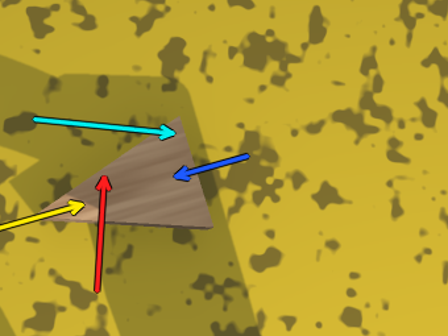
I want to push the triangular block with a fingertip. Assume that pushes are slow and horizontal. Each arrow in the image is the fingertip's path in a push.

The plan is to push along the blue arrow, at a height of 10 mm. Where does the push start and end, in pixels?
From (247, 156) to (176, 176)

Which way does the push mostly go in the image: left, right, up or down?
left

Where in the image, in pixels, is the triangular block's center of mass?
(141, 188)

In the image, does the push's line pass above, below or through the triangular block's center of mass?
Through it

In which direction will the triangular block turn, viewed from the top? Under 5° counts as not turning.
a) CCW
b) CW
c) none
c
